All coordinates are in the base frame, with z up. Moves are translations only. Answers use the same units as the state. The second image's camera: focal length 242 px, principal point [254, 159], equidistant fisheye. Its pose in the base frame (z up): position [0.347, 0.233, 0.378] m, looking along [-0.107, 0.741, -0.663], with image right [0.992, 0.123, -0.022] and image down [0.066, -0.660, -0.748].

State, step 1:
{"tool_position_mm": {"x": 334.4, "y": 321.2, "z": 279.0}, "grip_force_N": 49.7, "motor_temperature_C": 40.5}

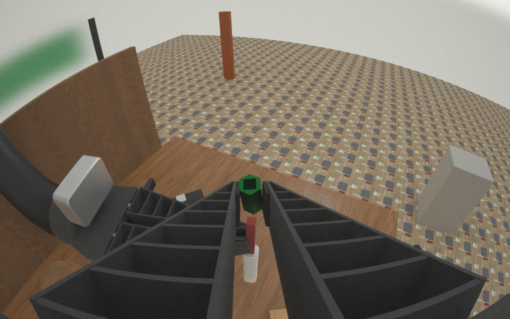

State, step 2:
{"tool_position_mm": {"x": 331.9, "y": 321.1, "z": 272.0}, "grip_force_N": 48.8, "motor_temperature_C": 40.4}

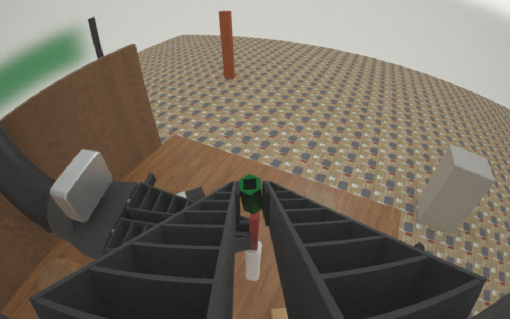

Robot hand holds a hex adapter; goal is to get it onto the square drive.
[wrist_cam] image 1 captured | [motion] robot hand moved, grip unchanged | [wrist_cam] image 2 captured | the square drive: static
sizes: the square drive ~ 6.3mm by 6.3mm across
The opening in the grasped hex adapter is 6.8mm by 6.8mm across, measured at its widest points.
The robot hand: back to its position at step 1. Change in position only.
{"x": 2.5, "y": 0.1, "z": 7.0}
